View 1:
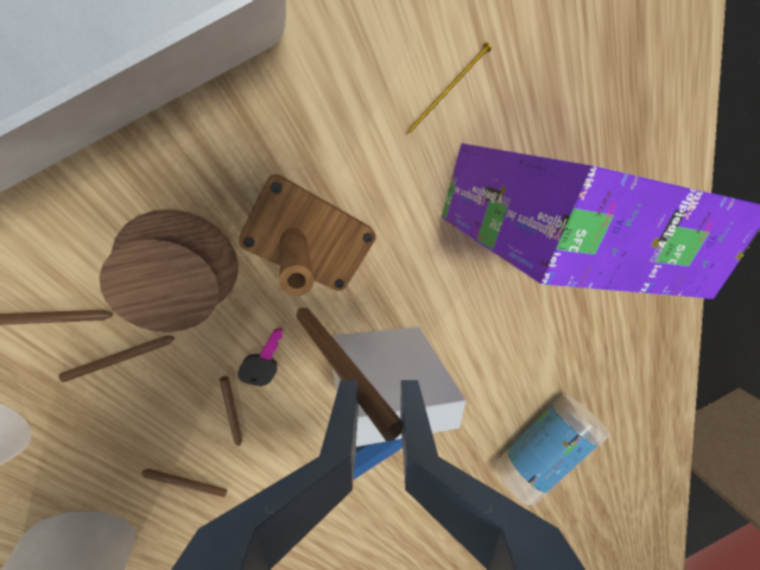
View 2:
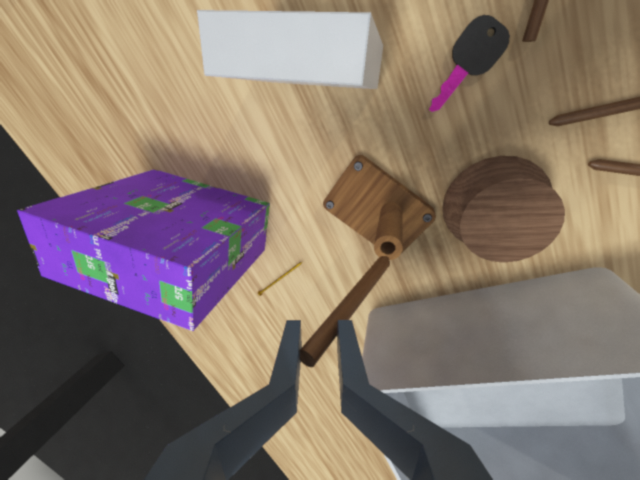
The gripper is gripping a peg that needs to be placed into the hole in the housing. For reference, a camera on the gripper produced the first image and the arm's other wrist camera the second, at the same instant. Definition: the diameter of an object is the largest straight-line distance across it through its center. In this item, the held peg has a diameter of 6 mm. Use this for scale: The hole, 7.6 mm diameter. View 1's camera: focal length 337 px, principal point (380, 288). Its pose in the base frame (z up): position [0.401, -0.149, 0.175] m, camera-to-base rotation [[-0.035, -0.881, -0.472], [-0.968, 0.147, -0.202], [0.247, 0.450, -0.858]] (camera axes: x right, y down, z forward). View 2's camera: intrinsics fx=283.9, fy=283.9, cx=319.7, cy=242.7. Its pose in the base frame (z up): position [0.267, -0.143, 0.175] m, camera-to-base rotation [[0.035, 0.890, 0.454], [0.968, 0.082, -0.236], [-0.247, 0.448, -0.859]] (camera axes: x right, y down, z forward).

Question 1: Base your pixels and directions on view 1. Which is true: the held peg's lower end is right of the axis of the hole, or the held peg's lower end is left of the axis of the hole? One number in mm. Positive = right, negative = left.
0.5
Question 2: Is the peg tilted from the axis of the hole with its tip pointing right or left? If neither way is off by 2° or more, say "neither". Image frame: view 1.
Left
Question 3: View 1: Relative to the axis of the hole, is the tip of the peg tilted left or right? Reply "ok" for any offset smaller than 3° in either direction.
Left
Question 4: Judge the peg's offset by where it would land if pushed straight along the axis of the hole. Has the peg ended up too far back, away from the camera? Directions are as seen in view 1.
Yes
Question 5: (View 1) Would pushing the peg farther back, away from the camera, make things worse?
Yes
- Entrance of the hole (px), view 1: (296, 281)
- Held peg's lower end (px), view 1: (300, 310)
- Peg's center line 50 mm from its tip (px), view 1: (363, 391)
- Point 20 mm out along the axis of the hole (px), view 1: (298, 303)
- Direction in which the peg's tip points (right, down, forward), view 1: [-0.52, -0.40, 0.75]
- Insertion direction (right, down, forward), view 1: [-0.25, -0.45, 0.86]
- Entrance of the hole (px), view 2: (387, 248)
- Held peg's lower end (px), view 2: (386, 258)
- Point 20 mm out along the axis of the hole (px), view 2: (386, 268)
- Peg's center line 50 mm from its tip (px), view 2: (332, 325)
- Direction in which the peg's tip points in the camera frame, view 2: [0.52, -0.39, 0.76]
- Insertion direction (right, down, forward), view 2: [0.25, -0.45, 0.86]
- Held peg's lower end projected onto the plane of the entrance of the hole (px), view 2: (388, 241)
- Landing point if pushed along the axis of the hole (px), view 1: (298, 289)
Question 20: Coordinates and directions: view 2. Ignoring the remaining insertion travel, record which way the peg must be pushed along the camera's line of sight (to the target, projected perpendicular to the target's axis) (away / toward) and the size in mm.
Away, 4.1 mm
